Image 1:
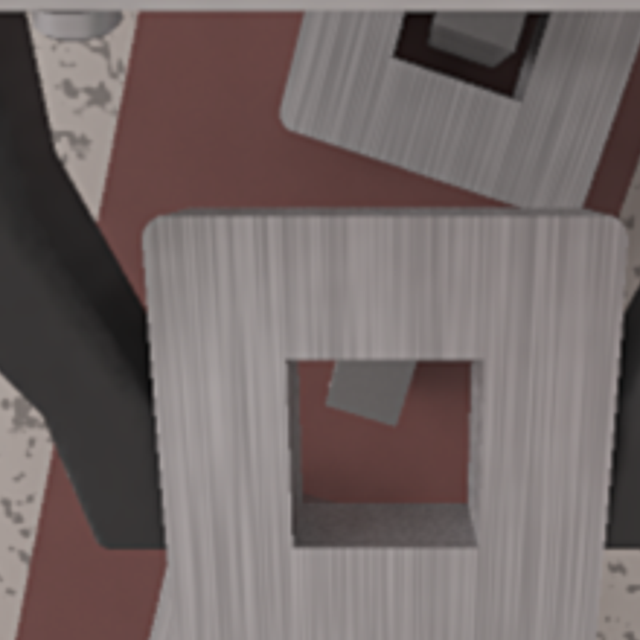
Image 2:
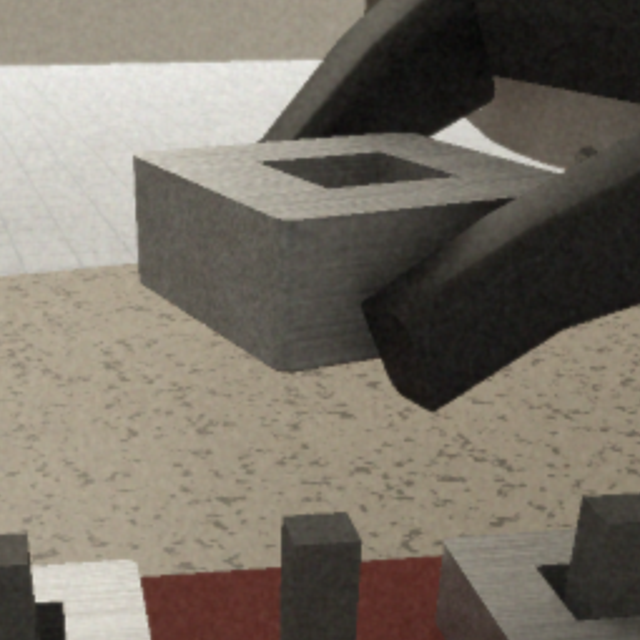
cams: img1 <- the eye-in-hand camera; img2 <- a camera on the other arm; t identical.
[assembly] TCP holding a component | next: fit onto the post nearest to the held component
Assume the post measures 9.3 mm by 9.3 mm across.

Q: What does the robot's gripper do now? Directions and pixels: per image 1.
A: Roll the component 17° clockwise, as seen from its back end. Then push it straight on.
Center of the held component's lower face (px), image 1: (385, 420)
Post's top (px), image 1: (371, 380)
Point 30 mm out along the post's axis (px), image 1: (368, 434)
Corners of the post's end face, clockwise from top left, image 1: (346, 332), (418, 355), (395, 426), (325, 405)
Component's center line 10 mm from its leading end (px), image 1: (385, 443)
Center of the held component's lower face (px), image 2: (348, 302)
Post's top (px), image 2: (321, 528)
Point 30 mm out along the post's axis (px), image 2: (330, 305)
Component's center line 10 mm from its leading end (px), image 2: (353, 215)
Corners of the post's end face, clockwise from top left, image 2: (281, 515), (346, 511), (362, 540), (294, 545)
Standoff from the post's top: 30.6 mm
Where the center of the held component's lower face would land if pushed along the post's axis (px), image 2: (337, 531)
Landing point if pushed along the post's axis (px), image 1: (385, 368)
